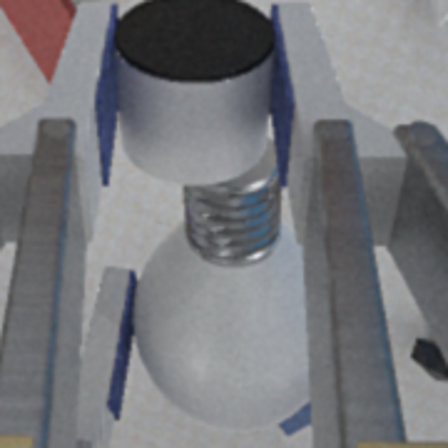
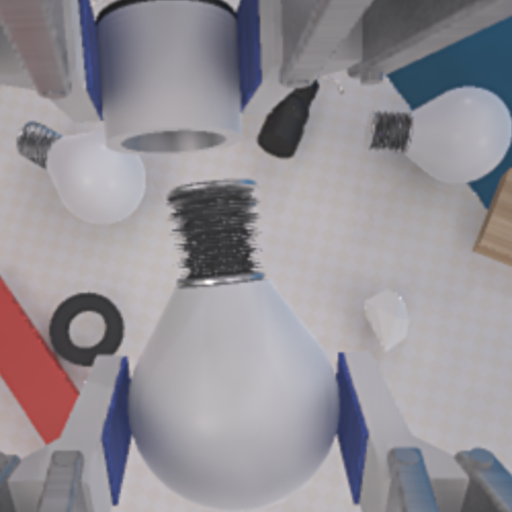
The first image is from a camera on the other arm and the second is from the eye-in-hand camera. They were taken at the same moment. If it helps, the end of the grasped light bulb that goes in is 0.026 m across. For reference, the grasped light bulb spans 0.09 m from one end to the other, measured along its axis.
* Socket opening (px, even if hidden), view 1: (193, 133)
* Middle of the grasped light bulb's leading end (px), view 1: (231, 154)
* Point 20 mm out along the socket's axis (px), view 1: (193, 195)
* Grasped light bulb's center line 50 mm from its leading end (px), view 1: (233, 289)
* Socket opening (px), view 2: (174, 142)
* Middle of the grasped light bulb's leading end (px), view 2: (211, 186)
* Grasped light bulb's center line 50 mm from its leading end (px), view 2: (229, 368)
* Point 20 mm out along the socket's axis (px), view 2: (178, 221)
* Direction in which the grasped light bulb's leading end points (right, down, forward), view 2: [-0.10, -0.98, -0.14]
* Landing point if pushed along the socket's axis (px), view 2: (209, 144)
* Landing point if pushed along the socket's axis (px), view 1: (232, 120)

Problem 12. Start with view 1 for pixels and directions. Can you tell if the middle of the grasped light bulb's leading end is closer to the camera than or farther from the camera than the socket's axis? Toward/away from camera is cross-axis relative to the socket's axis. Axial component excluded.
Farther

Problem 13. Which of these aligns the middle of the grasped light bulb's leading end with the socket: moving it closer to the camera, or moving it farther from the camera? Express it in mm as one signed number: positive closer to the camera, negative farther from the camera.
5.5

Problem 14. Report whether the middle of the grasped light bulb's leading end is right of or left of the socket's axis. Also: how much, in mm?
Right, 9.3 mm

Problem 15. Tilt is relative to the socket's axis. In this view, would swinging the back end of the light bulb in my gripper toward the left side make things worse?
No

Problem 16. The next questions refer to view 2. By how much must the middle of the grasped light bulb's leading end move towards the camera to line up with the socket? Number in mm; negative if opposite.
5.7

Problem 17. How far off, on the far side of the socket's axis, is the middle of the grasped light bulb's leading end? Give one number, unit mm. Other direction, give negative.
5.7

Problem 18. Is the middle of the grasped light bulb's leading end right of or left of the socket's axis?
Right
